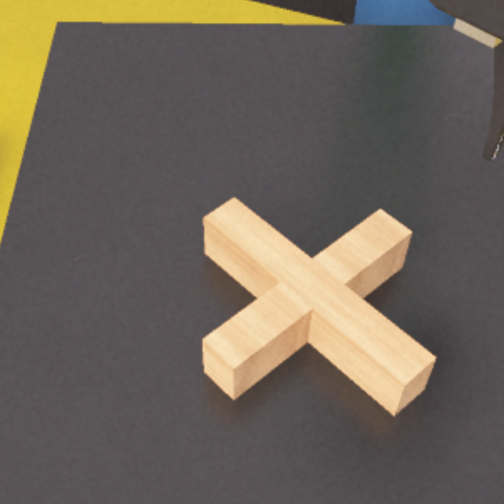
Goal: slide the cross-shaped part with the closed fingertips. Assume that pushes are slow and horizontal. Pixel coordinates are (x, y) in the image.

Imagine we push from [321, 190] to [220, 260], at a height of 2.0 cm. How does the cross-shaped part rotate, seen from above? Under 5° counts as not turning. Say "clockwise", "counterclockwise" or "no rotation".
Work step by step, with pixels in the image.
In the image, it goes mostly left.
The center of mass is at [309, 300]. Projected to the push's height, it's at [310, 293].
The push's line passes above the center of mass.
Pushing left, above the center of mass, turns it counterclockwise.
Answer: counterclockwise
